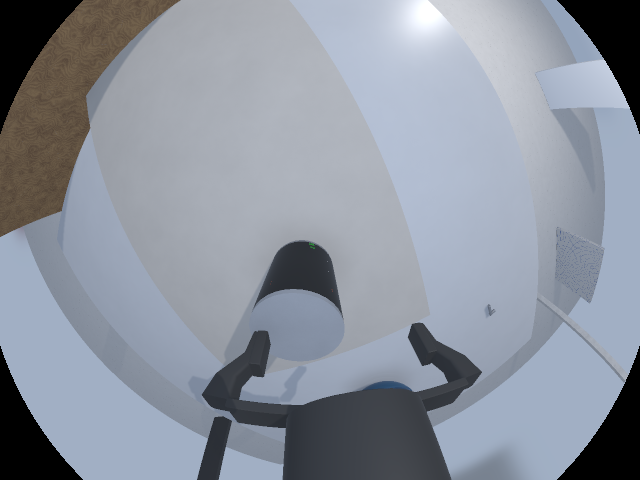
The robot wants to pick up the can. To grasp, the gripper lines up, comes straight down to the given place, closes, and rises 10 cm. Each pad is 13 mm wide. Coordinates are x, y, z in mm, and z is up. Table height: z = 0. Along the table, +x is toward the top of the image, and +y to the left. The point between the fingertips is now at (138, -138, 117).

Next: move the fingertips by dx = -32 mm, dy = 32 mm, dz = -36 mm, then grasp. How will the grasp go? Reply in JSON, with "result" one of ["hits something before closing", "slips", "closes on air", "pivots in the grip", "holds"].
{"result": "slips"}
